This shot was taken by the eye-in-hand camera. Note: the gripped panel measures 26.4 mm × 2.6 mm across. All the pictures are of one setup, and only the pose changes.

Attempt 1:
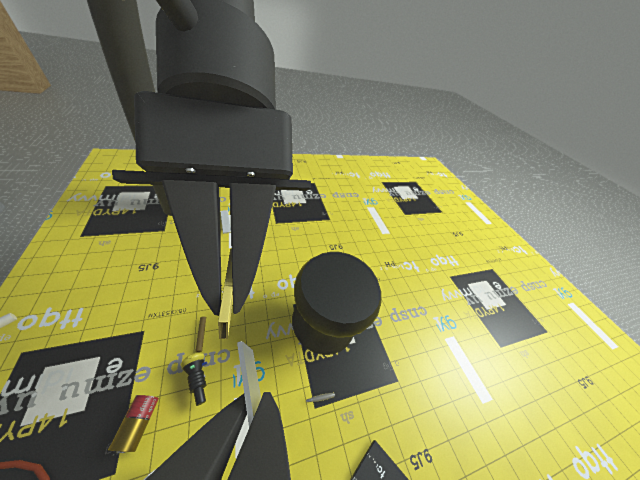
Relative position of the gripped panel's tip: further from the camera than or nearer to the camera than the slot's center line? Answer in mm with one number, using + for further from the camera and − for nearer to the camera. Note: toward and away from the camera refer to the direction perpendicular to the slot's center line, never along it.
-4.8
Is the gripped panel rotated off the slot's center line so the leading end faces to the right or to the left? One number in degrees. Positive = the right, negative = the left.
-13.6
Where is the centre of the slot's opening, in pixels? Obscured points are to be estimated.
(223, 331)

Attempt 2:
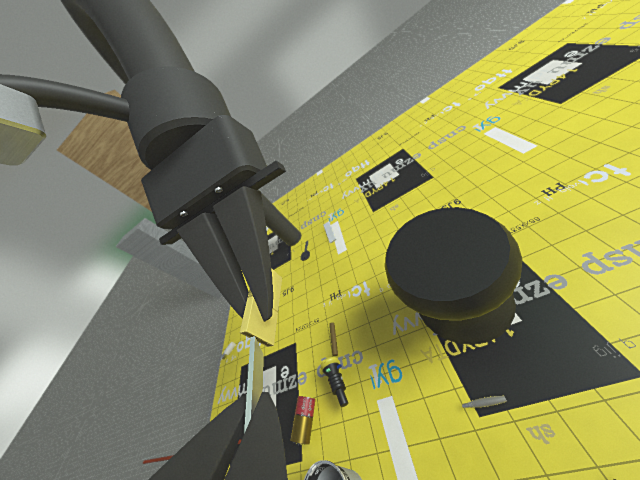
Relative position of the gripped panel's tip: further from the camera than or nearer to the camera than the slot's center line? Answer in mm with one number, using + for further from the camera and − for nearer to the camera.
-2.4
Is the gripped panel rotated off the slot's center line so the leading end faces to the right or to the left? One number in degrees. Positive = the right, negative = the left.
-7.1
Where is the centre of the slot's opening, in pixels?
(257, 339)

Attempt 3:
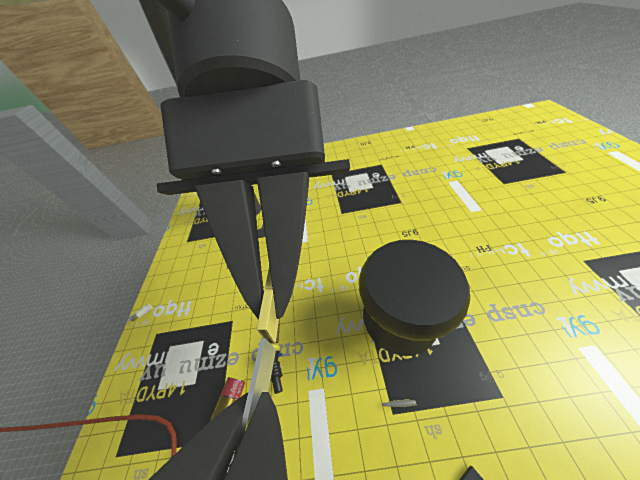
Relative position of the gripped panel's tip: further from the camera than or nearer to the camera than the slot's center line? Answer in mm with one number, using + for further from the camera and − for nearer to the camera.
6.1
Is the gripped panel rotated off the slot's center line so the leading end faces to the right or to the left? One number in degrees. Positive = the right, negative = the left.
3.0
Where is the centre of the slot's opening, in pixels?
(266, 337)
